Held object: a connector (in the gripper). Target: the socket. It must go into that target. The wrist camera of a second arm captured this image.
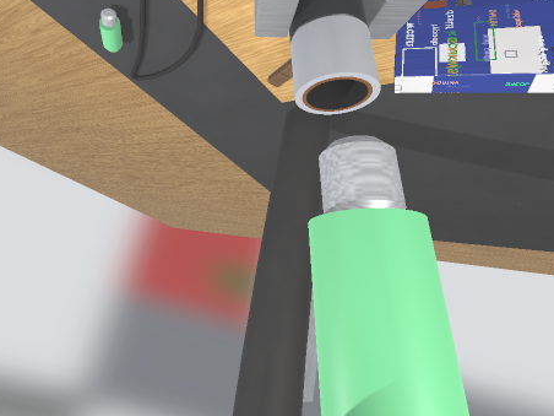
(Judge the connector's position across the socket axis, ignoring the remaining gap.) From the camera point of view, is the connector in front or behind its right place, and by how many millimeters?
In front, 8.5 mm
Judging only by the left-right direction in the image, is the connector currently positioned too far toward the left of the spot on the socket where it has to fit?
No
